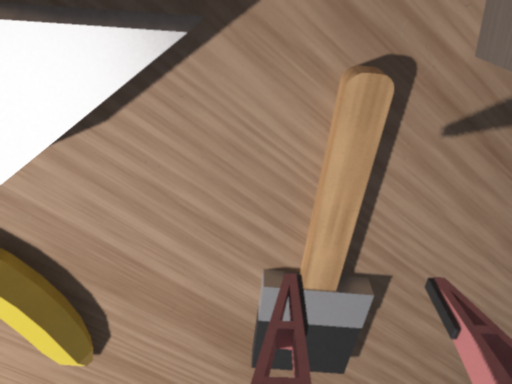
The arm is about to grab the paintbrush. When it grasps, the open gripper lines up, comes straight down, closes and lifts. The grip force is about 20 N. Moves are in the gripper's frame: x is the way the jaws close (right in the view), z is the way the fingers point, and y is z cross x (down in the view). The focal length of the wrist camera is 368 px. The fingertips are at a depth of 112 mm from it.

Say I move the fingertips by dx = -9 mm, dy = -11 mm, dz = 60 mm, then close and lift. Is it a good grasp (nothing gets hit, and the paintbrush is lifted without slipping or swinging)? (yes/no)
no

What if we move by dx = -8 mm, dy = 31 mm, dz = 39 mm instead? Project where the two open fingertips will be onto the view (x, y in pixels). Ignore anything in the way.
(269, 264) and (355, 267)

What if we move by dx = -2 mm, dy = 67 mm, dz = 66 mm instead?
(275, 281) and (344, 283)

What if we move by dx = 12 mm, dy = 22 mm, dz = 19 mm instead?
(323, 287) and (423, 290)

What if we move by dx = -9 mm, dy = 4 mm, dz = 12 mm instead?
(271, 260) and (383, 262)

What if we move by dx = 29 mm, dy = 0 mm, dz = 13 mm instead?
(383, 253) and (496, 256)
